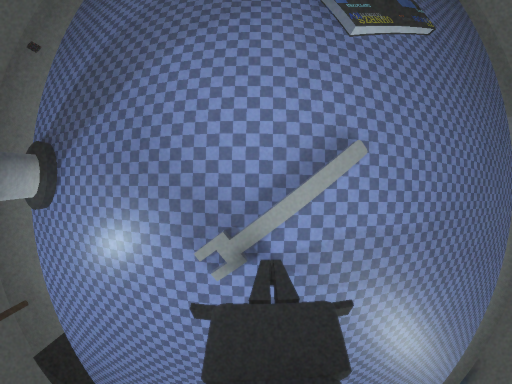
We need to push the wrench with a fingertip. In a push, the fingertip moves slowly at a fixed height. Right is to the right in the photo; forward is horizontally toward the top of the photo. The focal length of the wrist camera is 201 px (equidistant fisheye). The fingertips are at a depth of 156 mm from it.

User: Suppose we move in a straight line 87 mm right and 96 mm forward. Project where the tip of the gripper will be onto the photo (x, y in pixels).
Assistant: (370, 146)

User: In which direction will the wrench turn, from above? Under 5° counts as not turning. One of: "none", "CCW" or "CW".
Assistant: none

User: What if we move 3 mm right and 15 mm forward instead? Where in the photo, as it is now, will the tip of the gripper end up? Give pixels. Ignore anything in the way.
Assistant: (275, 244)

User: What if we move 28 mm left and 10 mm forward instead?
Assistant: (236, 250)

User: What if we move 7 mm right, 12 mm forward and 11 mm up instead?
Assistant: (280, 253)

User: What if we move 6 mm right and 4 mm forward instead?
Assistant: (277, 258)

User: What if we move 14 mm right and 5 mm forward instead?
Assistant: (287, 257)

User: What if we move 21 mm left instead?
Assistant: (244, 262)
